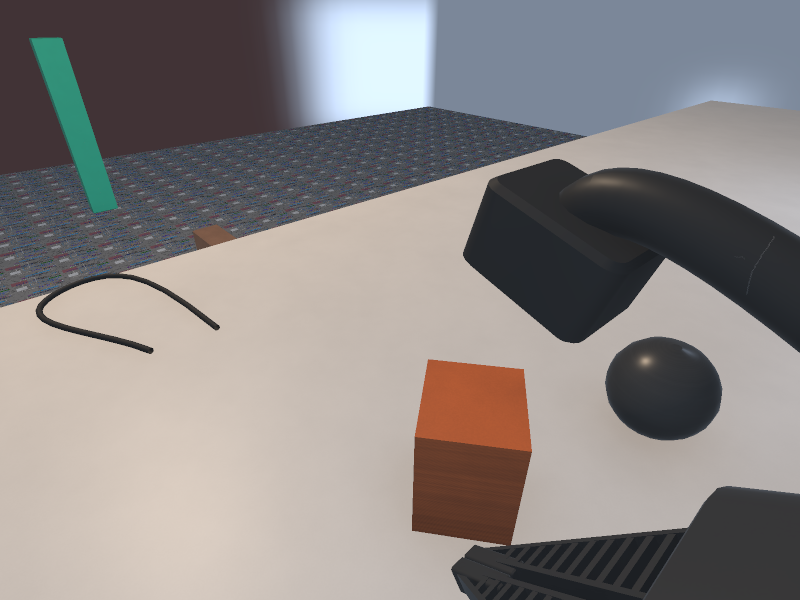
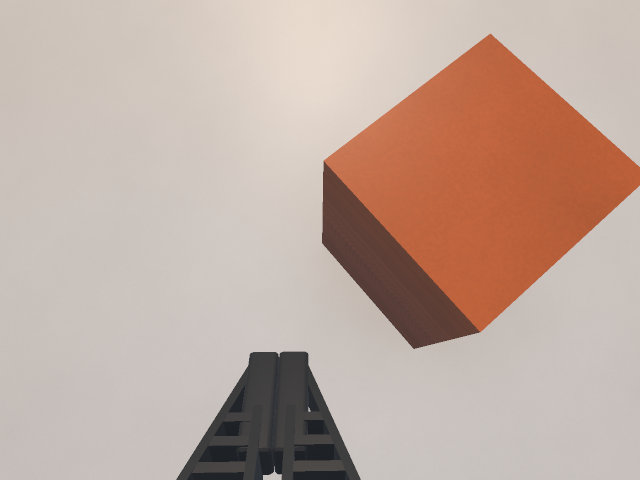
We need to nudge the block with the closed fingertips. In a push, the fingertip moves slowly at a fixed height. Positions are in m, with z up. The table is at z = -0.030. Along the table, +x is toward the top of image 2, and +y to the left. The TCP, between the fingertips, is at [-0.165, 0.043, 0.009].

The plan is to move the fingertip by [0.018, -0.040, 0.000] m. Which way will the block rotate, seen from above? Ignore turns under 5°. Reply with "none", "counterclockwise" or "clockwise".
counterclockwise

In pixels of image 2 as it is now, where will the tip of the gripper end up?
[433, 291]
